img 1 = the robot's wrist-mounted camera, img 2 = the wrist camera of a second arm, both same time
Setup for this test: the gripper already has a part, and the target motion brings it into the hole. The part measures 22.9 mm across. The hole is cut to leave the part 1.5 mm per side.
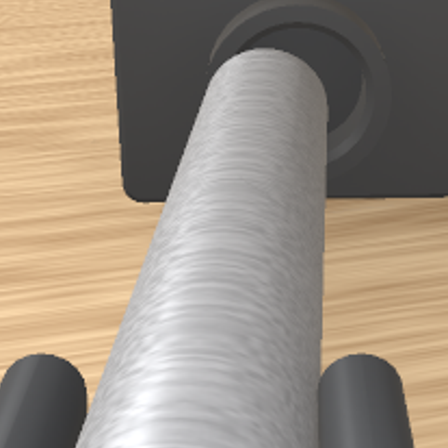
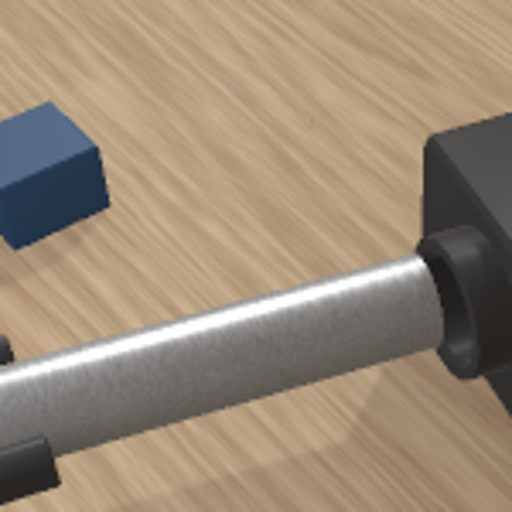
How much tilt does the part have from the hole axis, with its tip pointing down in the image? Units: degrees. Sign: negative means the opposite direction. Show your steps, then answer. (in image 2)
Tip at (424, 300)
50 mm back along its center line: (224, 357)
If it were straight, that would be at (227, 362)
The difference has a component of 6.4 px up in the image
At about 4.39 px/mm, that's 6.4 / 4.39 = 1.5 mm
Its back end leans asin(1.5 / 50) = 2° that way, so its tip points down in the image
Final answer: 2

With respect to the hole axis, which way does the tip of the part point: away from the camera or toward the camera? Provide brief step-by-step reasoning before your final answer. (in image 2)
If it were straight, the part would be seen about 71° from end-on
It's seen about 73° from end-on
Its back end leans 73 - 71 = 2° away from the camera, so its tip points toward the camera
Final answer: toward

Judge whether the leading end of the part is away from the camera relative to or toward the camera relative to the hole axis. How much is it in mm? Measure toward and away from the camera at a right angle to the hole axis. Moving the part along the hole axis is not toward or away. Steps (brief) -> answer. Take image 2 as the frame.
Image 2: tip at (424, 300), hole at (445, 309)
Image 1: tip at (266, 108), hole at (297, 97)
Let g be the gap along the axis, d the offset away from image 2's camera, and s the offset downward in image 2
s ≈ -3.6 mm
In image 2 it looks 3.9 mm out along the axis: 0.94 g + 0.34 d = 3.9
In image 1 it looks -6.0 mm across the axis (right is positive): -0.7 d + 0.72 s = -6.0
Solving: g = 2.4 mm, d = 4.9 mm
Final answer: 4.9 mm away

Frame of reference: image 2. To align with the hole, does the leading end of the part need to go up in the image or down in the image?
down
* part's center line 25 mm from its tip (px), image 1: (256, 158)
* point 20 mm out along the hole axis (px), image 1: (299, 133)
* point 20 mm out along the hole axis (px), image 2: (367, 334)
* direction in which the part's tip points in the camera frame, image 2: [0.93, -0.29, 0.23]
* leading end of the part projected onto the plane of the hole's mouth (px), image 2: (433, 297)
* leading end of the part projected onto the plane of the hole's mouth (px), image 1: (266, 104)
